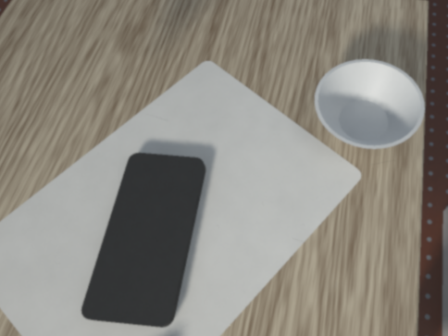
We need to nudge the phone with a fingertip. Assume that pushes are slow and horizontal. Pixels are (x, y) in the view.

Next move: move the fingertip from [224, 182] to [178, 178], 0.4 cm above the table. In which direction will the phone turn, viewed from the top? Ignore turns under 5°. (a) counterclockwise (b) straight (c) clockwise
a
